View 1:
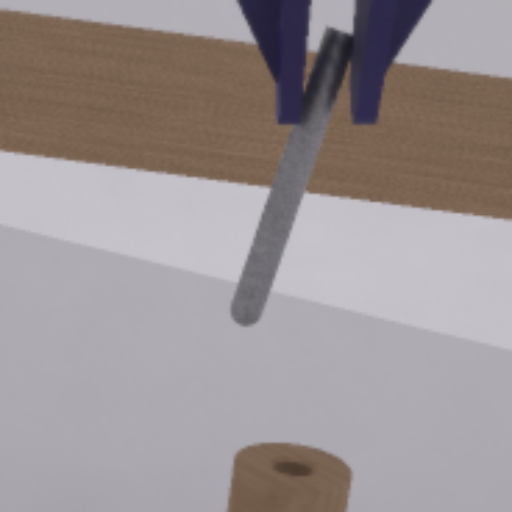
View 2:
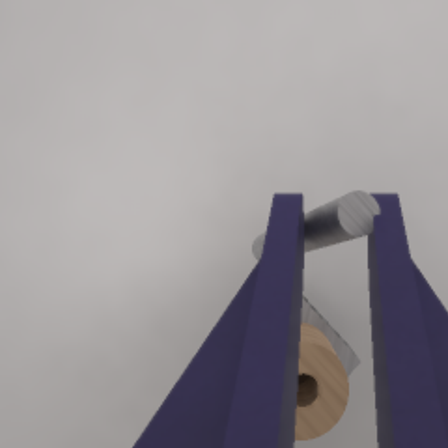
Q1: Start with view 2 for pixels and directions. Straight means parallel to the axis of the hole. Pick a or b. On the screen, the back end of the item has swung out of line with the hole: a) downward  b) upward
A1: b
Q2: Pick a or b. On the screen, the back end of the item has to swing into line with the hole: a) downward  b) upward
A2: a
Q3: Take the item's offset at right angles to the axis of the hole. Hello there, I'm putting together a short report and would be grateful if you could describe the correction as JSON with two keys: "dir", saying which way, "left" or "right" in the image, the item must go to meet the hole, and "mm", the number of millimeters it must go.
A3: {"dir": "right", "mm": 8}
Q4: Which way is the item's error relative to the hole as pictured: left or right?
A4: Left
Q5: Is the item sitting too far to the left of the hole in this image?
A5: Yes
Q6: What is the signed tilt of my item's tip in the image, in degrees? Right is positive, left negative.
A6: -12°
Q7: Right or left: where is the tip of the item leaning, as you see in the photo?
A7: left
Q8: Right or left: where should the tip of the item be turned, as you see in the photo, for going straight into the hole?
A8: right
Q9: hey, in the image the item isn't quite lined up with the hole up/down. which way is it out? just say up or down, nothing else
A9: up
